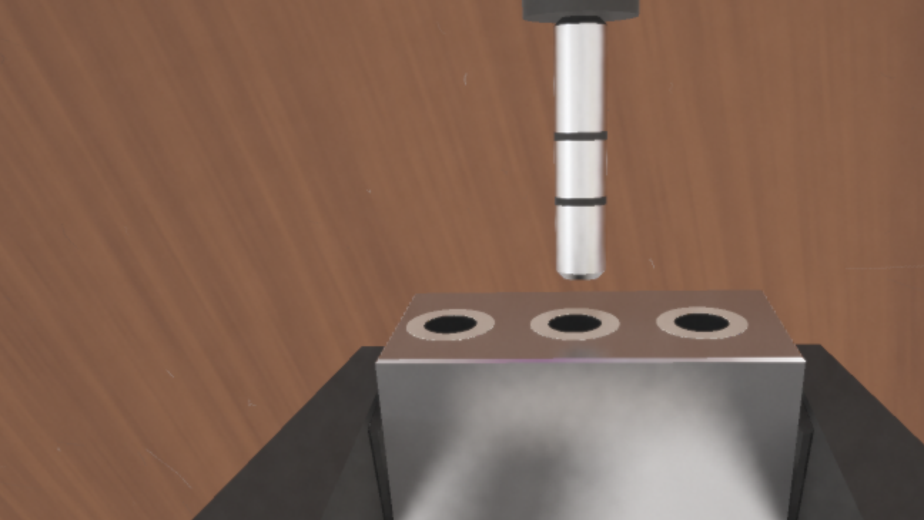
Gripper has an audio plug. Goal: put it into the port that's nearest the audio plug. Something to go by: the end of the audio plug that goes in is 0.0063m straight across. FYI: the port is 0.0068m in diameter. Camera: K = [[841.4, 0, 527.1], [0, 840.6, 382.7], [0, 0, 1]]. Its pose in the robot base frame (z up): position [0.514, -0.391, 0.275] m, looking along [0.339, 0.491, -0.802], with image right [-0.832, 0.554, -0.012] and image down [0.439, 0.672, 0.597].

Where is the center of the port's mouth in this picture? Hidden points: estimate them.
(574, 323)

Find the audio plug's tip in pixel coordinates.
(580, 276)

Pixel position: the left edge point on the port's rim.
(547, 323)

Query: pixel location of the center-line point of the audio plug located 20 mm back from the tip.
(580, 109)

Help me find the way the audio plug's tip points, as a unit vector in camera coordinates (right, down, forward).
[0.02, 0.95, 0.31]

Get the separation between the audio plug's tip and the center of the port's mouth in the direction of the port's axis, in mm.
5

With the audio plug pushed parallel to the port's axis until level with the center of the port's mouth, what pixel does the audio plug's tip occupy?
(581, 317)

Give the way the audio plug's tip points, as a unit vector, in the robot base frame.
[0.50, 0.80, 0.32]

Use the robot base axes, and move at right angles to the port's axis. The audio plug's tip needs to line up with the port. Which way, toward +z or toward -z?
+z

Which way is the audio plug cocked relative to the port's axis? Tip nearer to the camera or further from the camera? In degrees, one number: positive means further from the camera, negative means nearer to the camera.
-7

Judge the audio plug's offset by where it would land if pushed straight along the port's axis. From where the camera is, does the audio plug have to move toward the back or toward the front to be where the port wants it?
front

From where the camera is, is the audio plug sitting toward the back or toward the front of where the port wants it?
back
